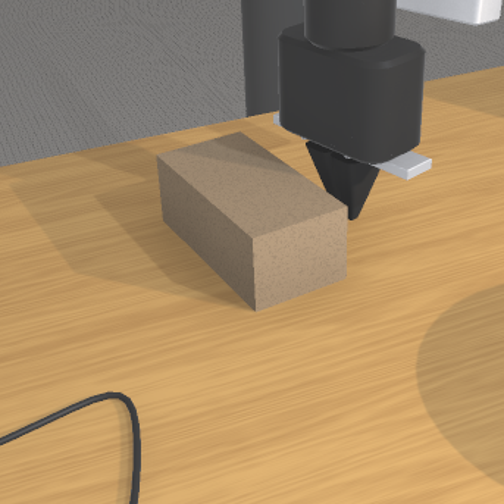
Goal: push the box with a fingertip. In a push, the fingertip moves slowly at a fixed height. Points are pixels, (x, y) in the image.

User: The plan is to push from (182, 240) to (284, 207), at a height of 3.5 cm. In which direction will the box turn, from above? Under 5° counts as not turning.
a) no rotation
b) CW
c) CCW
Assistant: c
